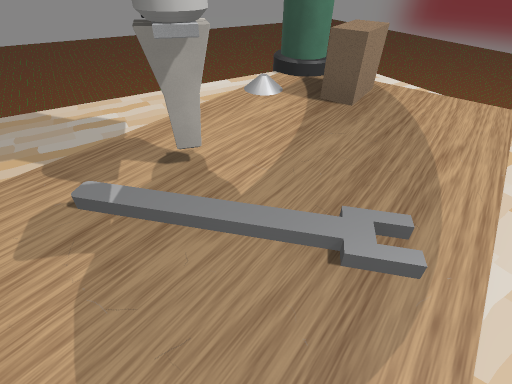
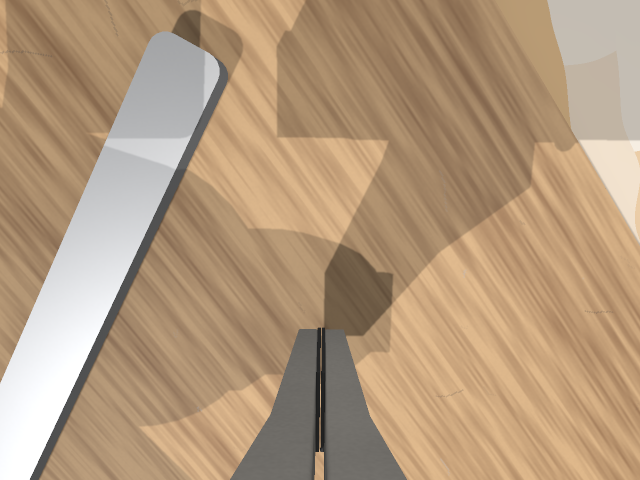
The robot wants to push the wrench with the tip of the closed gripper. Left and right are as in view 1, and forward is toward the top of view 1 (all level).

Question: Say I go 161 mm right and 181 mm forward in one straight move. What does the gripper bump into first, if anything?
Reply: The box
